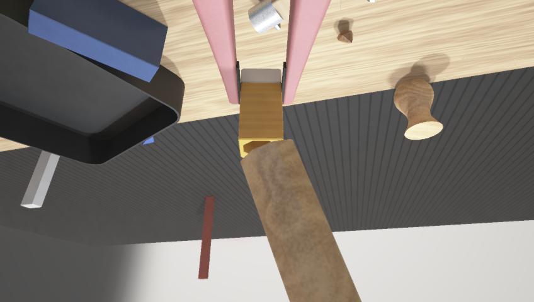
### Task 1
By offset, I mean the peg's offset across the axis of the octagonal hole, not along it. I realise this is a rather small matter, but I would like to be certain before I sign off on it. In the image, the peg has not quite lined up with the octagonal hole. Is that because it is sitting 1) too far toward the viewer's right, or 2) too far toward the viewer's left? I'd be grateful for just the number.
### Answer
1
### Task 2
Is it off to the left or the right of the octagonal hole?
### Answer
right
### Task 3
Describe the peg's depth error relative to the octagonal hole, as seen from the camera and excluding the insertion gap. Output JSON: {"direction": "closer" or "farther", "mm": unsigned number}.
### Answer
{"direction": "closer", "mm": 49.0}
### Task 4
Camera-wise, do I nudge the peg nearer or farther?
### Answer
farther
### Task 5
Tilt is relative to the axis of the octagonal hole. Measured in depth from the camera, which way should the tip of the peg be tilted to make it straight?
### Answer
Away from the camera
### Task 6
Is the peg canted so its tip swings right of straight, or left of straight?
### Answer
Left
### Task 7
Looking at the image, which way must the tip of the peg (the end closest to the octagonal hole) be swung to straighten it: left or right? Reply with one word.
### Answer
right
